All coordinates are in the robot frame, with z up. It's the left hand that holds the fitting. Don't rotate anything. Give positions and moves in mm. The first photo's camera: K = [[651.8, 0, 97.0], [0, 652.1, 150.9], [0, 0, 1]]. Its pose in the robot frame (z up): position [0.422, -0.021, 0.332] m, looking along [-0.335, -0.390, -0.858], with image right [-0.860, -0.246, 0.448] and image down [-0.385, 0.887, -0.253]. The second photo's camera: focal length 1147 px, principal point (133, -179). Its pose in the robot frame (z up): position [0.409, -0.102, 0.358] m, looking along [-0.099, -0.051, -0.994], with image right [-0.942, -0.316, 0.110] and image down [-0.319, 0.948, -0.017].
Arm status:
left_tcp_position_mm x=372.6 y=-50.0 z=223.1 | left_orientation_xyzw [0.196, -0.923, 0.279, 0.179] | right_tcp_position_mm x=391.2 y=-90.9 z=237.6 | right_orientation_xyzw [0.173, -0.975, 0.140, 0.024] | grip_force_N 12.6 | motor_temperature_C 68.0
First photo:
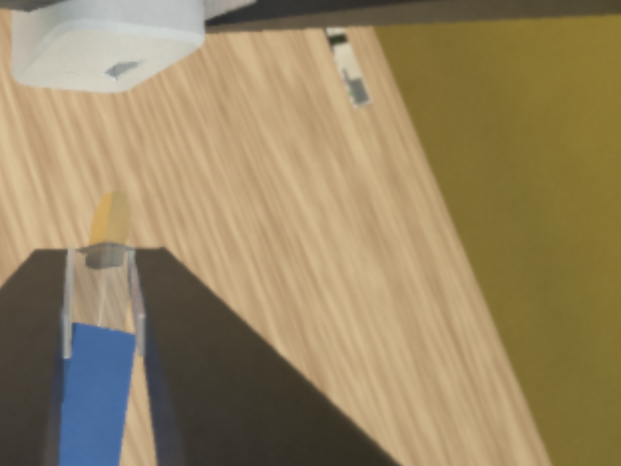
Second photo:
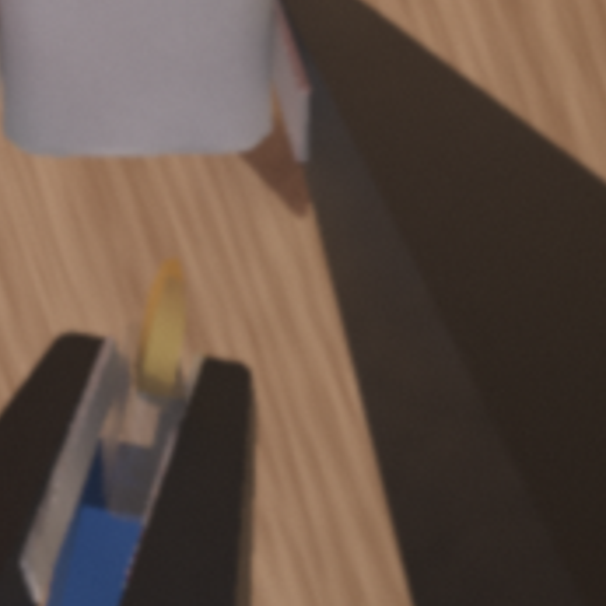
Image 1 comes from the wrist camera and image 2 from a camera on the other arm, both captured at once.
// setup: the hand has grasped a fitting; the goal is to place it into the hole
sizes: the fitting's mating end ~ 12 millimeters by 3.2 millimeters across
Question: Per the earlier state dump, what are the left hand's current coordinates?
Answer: x=372.6 y=-50.0 z=223.1
